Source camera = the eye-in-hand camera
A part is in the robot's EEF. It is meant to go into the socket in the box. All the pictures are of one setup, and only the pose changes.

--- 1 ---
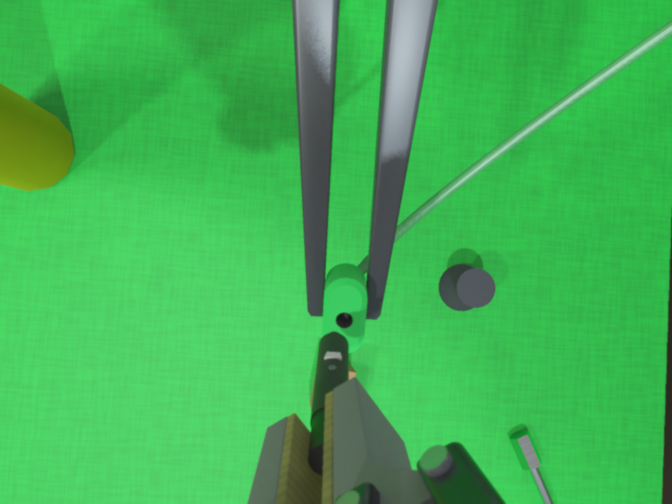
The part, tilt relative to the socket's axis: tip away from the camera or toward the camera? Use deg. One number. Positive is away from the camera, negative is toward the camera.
0

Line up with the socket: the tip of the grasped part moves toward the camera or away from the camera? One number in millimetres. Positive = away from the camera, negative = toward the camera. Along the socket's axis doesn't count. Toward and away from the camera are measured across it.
-2.4
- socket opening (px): x=344, y=320
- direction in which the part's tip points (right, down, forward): [0.02, -0.30, 0.95]

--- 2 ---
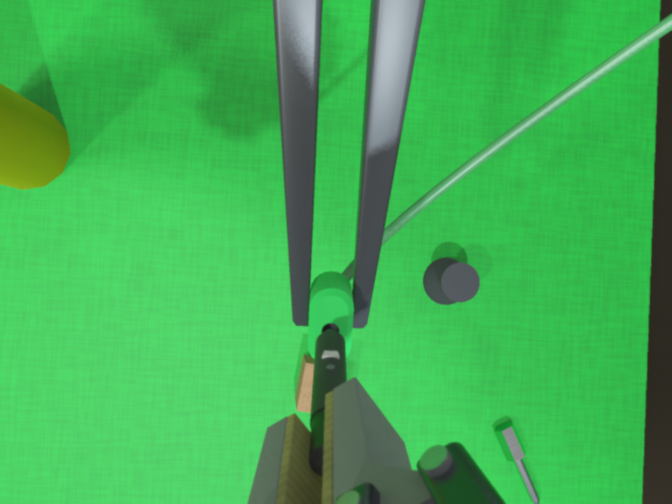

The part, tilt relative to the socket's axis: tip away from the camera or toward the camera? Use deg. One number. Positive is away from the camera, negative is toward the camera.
0

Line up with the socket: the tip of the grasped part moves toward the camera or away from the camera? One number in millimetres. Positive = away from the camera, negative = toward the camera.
-0.1
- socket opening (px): x=330, y=331
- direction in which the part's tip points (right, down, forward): [0.00, -0.32, 0.95]

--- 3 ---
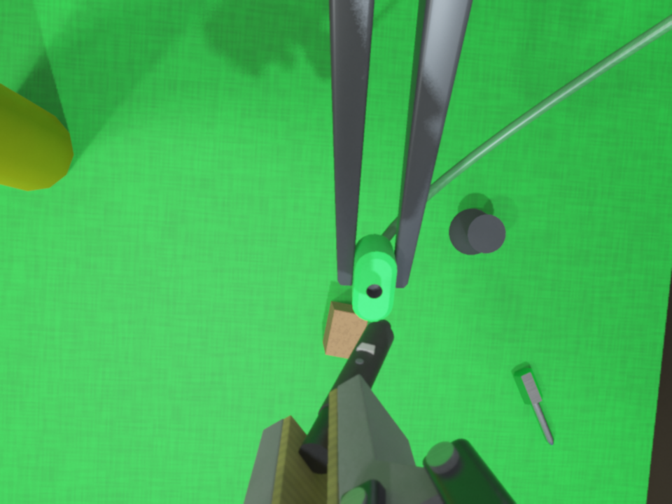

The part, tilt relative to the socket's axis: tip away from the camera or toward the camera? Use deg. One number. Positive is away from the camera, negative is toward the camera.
+4

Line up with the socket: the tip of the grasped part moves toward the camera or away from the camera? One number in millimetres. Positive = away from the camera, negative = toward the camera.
-0.8
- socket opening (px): x=374, y=291
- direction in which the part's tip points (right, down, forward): [0.32, -0.38, 0.87]

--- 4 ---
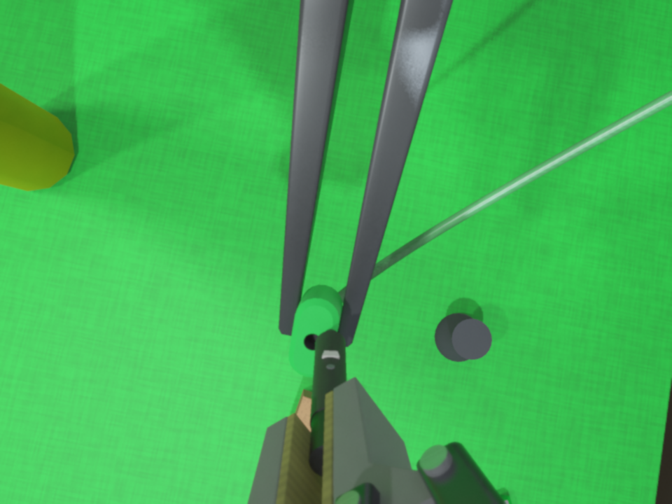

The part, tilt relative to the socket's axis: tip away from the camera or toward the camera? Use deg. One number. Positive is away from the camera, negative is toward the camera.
-4

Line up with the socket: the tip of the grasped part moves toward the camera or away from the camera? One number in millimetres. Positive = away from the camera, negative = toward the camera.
+3.6
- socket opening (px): x=312, y=342
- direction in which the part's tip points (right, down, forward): [0.00, -0.32, 0.95]

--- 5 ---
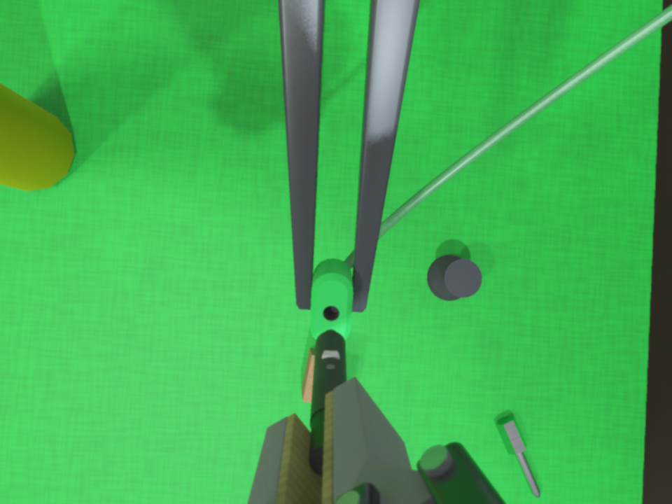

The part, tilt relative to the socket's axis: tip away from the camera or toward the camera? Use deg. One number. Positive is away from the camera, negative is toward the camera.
0

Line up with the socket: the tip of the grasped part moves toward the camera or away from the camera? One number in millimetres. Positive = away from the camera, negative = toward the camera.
0.0
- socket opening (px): x=331, y=313
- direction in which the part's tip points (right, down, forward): [0.00, -0.32, 0.95]

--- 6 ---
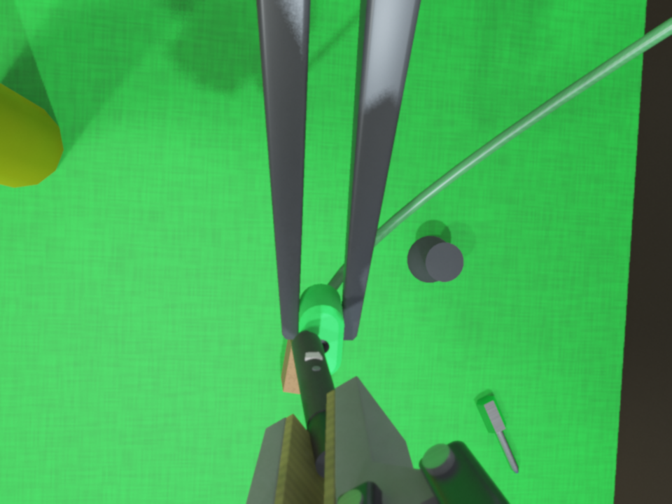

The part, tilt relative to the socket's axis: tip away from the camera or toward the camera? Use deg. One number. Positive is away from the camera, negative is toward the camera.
+4

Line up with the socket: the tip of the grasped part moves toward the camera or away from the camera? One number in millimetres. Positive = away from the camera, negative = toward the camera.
+4.4
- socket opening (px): x=320, y=347
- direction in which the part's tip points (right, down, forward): [-0.16, -0.32, 0.93]

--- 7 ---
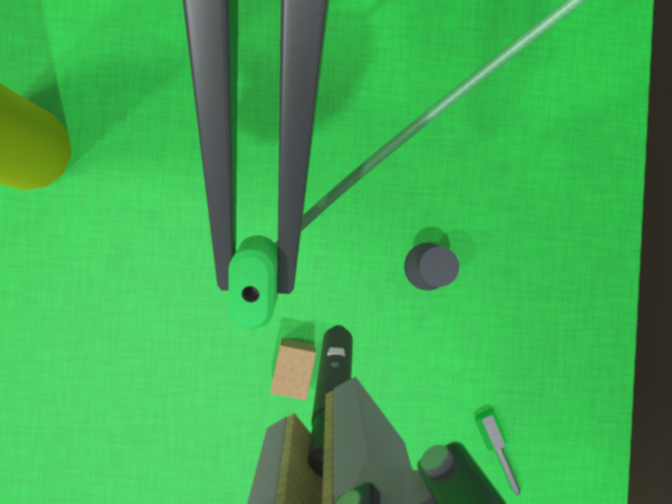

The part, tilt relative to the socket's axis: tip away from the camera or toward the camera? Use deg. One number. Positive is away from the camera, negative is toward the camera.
-2

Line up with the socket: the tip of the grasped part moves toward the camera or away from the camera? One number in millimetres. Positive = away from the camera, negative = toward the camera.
-5.3
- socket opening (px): x=250, y=294
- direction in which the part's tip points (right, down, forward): [0.05, -0.35, 0.94]
